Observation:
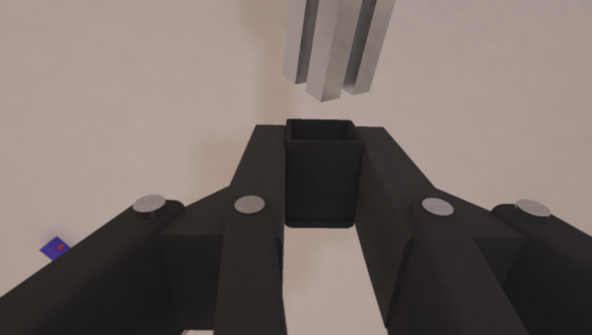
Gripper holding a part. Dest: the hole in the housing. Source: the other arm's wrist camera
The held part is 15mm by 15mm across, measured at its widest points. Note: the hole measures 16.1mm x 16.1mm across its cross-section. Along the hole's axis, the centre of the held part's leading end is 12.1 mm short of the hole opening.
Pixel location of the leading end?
(325, 83)
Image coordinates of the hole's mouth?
(321, 129)
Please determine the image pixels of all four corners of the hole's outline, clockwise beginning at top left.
(290, 119), (347, 121), (358, 140), (291, 139)
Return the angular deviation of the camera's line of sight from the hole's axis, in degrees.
72
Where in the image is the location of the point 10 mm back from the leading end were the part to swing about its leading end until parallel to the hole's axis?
(328, 38)
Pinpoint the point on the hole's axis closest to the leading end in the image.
(324, 82)
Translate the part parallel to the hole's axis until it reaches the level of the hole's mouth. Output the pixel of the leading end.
(322, 131)
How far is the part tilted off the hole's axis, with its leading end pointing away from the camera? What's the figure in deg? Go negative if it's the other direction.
12
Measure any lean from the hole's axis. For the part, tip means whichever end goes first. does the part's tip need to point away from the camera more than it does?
no
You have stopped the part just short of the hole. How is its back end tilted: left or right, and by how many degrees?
Right, 7°
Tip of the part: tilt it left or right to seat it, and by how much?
Right by 7°
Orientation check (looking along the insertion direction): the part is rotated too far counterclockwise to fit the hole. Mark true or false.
True
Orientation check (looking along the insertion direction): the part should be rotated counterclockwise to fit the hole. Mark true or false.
False
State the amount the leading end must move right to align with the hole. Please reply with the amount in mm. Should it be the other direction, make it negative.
-0.1
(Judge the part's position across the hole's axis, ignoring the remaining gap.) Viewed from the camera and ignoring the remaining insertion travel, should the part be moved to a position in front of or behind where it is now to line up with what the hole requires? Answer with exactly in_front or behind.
behind
